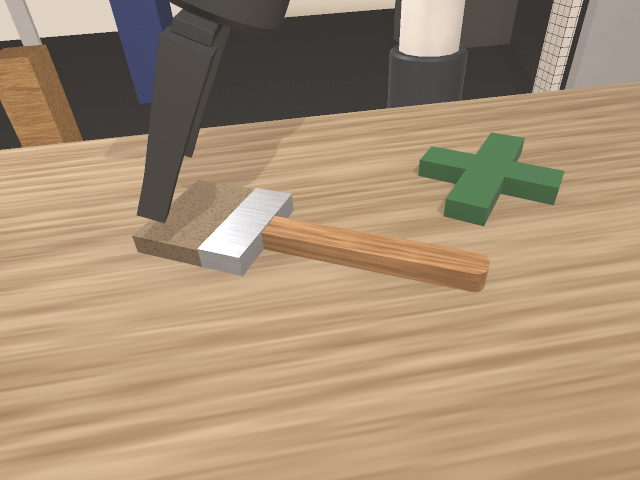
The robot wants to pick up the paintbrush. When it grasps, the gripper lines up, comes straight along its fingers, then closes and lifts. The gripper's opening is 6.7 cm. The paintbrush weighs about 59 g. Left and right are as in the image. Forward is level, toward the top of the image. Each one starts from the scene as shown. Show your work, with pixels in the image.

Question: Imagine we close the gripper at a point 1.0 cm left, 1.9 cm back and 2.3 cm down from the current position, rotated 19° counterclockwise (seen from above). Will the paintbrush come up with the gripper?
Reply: Open fingertips: (147, 204) and (158, 264)
Their height above the table: 1.1 cm
Way in: clear.
The fingers overlap it by 0.4 cm from their tips.
They meet a corner or a slope.
That's too steep for friction to hold.
Answer: No.

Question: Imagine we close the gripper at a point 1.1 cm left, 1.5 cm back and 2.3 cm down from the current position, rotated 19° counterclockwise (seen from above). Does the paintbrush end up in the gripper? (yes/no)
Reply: Open fingertips: (148, 199) and (159, 258)
Their height above the table: 1.2 cm
Way in: clear.
The fingers overlap it by 0.3 cm from their tips.
They meet a corner or a slope.
That's too steep for friction to hold.
Answer: no

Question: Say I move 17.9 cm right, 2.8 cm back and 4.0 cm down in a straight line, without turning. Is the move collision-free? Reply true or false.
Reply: Path of the gripper's tip: (168, 179) to (477, 251)
Height above the table: 3.5 cm to -0.6 cm
After 11.2 cm, a finger hits the paintbrush at (376, 254).
Answer: false

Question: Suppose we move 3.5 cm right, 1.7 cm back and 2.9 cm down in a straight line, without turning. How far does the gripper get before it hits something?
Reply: Path of the gripper's tip: (168, 179) to (230, 234)
Height above the table: 3.5 cm to 0.5 cm
After 3.4 cm, a finger hits the paintbrush at (231, 185).
Answer: About 3.4 cm
